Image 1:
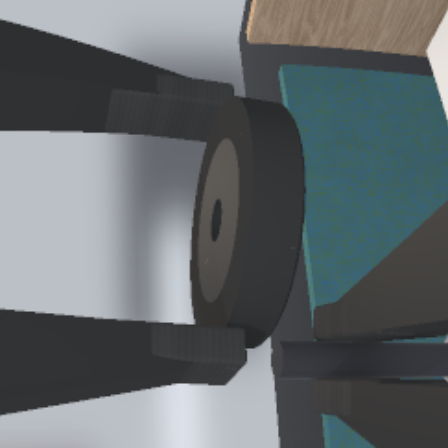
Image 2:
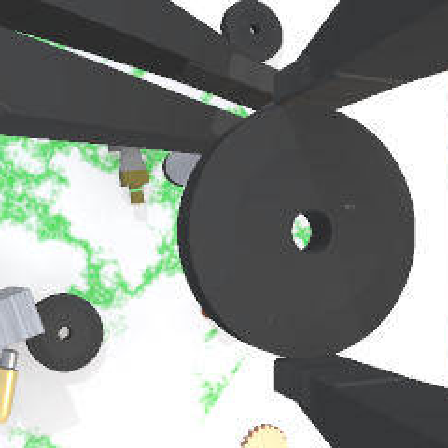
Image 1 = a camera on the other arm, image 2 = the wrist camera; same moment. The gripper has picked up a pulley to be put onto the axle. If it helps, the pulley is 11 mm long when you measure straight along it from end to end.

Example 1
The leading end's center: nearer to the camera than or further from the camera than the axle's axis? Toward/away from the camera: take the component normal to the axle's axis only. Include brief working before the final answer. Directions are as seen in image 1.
Image 1: leading end at (261, 225), axle at (277, 359)
Image 2: leading end at (292, 232), axle at (297, 106)
Let g be the gap along the axis, d the offset away from image 1's camera, and s the offset downward in image 1
s ≈ -29.9 mm
In image 1 it looks 3.5 mm out along the axis: 0.95 g + 0.32 d + 0.04 s = 3.5
In image 2 it looks 25.7 mm across the axis (down is positive): 0.8 d - 0.6 s = 25.7
Solving: g = 1.7 mm, d = 9.7 mm
Answer: further
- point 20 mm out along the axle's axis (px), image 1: (186, 358)
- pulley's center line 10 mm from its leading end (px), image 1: (219, 220)
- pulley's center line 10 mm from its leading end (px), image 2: (311, 231)
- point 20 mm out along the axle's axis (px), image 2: (338, 85)
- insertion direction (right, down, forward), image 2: [-0.28, 0.07, 0.96]
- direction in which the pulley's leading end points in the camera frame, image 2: [-0.26, 0.03, 0.97]
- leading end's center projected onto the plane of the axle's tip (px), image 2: (289, 232)
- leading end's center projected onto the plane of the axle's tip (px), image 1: (267, 225)
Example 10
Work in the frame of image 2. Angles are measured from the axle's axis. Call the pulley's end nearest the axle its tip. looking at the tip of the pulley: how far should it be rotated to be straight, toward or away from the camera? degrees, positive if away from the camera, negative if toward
-2°
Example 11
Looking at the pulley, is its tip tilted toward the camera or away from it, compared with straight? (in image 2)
away
